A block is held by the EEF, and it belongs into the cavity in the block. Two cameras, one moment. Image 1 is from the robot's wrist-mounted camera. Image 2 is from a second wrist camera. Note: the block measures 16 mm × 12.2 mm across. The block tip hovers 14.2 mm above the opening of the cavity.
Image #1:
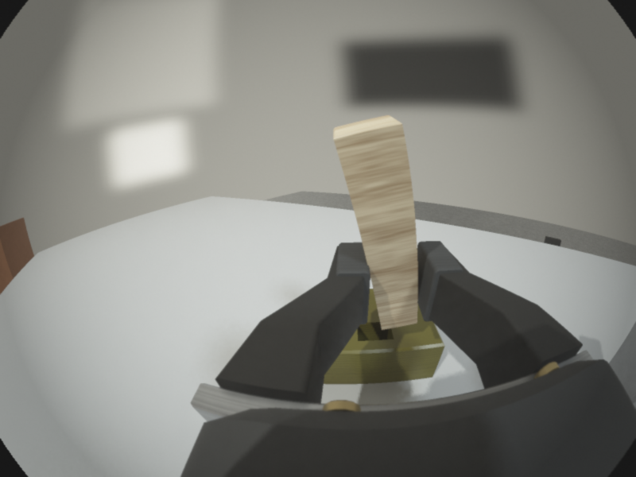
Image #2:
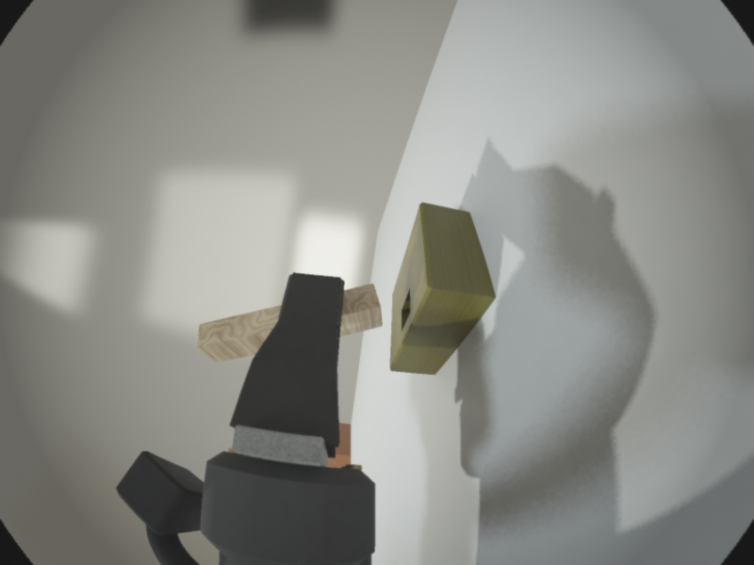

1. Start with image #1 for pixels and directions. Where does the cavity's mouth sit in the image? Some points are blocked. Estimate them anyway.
(374, 330)
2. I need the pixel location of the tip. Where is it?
(397, 316)
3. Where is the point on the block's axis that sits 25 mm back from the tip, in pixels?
(393, 281)
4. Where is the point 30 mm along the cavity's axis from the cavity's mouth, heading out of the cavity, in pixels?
(378, 280)
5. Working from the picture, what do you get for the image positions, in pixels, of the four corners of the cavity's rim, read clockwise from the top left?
(356, 322), (389, 321), (393, 339), (357, 341)
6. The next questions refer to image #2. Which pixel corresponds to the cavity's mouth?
(405, 310)
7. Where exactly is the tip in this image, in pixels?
(378, 305)
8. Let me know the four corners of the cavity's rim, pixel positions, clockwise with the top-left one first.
(410, 287), (410, 311), (401, 332), (401, 309)
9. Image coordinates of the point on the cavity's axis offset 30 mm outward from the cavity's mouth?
(342, 301)
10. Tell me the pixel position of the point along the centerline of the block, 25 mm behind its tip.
(321, 318)
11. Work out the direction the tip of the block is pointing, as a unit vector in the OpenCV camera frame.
[0.97, -0.23, 0.10]
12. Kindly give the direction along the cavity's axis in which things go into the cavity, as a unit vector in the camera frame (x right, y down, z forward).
[0.99, 0.15, 0.07]
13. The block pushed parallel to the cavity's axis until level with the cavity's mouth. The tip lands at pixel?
(410, 309)
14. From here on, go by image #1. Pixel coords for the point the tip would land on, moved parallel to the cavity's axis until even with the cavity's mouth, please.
(393, 337)
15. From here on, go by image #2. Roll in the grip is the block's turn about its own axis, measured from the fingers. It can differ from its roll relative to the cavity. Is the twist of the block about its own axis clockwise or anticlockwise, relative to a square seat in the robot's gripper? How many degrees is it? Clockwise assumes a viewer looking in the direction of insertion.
2° anticlockwise
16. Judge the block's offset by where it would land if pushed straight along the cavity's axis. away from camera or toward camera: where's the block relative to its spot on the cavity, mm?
toward camera, 10.8 mm
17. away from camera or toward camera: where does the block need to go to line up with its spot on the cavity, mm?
away from camera, 10.8 mm
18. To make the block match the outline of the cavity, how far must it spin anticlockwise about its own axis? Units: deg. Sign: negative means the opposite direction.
2
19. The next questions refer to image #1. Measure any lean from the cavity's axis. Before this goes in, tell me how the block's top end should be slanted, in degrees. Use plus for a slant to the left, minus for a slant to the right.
-8°
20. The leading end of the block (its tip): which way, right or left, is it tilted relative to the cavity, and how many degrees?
Right, 8°
